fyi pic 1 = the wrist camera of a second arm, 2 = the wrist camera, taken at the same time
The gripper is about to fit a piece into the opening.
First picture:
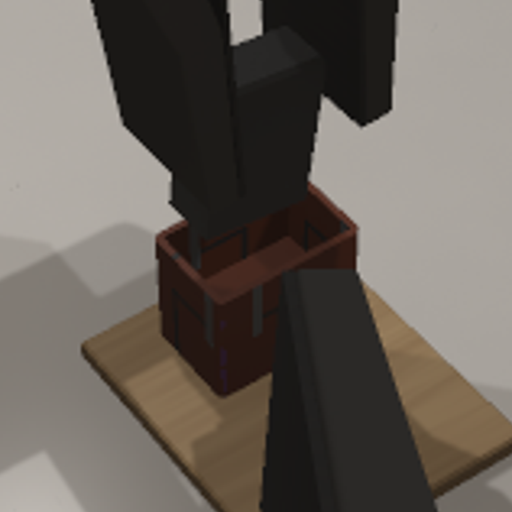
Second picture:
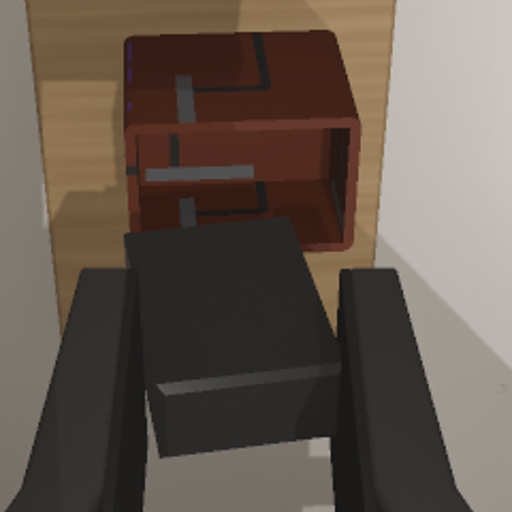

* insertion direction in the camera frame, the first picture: [0.08, 0.62, 0.78]
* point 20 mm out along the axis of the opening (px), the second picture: [257, 294]
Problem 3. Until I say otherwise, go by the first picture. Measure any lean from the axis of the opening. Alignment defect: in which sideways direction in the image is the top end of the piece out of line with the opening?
Right
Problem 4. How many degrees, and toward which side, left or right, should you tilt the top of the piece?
5.6 degrees, left
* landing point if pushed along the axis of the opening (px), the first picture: [237, 253]
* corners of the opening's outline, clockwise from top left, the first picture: [162, 237], [290, 171], [350, 228], [221, 297]
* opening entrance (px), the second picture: [243, 190]
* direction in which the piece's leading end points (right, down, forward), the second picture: [-0.18, -0.64, 0.75]
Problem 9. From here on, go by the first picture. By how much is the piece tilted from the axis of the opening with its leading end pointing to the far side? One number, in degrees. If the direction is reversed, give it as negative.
-3.4
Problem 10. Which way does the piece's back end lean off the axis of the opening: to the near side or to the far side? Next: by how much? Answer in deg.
3.4 deg to the far side
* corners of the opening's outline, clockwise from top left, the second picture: [135, 134], [350, 127], [343, 242], [141, 250]
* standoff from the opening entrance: 10.2 mm
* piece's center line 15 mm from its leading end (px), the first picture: [247, 124]
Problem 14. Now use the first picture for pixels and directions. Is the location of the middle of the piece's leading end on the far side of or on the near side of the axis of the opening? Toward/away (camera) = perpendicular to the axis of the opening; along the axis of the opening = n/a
near side
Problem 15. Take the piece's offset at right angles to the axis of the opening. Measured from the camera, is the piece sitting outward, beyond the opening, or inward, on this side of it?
Inward
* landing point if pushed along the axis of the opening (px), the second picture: [201, 206]
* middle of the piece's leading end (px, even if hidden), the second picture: [206, 256]
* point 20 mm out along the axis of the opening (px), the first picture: [256, 134]
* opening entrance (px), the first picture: [256, 232]
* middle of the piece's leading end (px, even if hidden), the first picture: [237, 205]
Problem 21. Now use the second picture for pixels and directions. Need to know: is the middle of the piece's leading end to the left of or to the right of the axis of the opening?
left
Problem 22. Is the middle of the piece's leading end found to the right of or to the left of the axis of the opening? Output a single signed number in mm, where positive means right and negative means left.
-4.9
